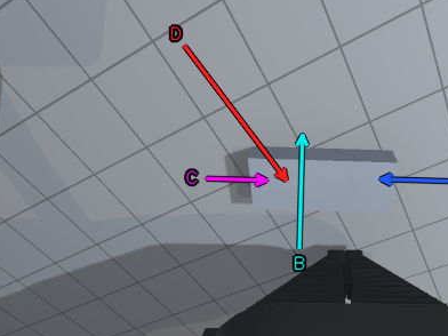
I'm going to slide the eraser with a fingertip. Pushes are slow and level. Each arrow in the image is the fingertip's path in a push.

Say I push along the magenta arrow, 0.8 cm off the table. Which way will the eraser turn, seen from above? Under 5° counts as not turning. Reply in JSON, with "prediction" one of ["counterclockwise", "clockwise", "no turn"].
{"prediction": "no turn"}
